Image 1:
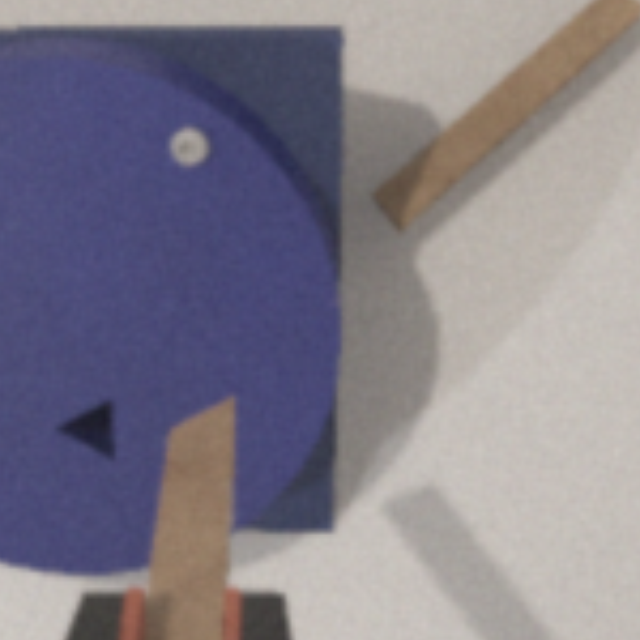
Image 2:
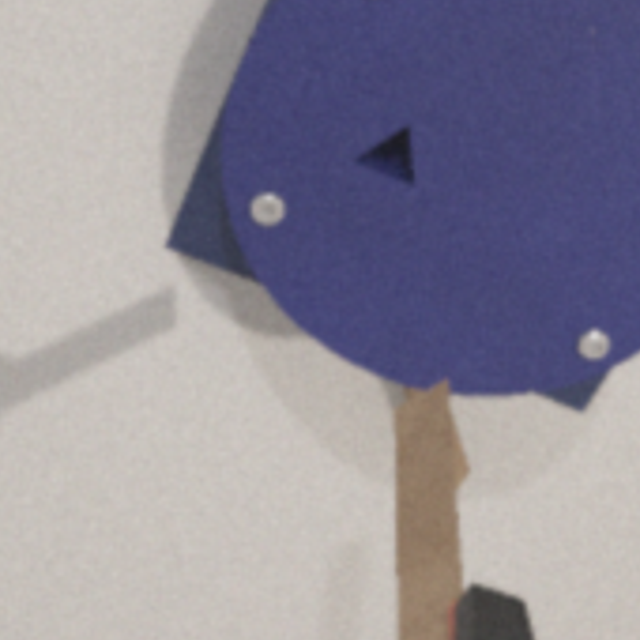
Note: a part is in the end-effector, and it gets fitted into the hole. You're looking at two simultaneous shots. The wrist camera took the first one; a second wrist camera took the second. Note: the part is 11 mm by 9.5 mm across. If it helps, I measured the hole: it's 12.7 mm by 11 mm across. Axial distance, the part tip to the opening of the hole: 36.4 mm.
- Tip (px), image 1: [212, 430]
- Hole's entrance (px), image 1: [93, 429]
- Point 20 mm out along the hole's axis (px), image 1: [76, 483]
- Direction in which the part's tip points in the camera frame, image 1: [0.00, -0.33, 0.94]
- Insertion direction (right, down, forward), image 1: [0.03, -0.35, 0.93]
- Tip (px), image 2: [431, 406]
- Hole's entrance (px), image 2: [391, 157]
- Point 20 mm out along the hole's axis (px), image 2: [390, 202]
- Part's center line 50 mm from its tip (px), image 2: [443, 626]
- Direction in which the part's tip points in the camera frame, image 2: [0.00, -0.64, 0.77]
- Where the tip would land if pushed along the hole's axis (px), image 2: [427, 300]
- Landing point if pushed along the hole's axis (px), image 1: [225, 335]
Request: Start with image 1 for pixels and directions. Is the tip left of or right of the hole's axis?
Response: Right
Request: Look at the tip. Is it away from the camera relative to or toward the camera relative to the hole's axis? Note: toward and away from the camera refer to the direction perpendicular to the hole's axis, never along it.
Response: Toward
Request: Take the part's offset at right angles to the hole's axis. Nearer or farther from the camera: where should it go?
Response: farther
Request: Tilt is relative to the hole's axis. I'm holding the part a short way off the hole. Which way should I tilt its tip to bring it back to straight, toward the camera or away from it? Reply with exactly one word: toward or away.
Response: toward
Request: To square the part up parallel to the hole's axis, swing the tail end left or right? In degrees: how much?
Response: Left, 1°
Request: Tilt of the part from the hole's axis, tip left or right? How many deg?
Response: Left, 1°
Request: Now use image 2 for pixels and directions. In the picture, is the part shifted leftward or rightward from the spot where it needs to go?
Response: It's shifted rightward.
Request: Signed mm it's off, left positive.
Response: -6 mm
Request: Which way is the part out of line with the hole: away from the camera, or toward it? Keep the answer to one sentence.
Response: It is out of line away from the camera.
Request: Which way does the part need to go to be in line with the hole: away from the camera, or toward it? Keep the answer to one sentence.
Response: It needs to go toward the camera.
